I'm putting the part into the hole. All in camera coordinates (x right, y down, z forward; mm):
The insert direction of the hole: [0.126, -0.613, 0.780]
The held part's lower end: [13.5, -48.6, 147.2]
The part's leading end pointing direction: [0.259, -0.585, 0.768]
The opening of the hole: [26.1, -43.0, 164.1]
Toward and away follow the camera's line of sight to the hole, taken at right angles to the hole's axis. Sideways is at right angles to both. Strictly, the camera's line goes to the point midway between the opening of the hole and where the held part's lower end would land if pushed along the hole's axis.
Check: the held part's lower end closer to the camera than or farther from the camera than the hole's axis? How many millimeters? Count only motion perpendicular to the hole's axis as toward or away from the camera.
closer, 15 mm

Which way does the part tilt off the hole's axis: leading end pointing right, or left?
right

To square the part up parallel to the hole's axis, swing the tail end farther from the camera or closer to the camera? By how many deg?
farther, 1 degree

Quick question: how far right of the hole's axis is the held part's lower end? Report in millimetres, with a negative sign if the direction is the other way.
-11
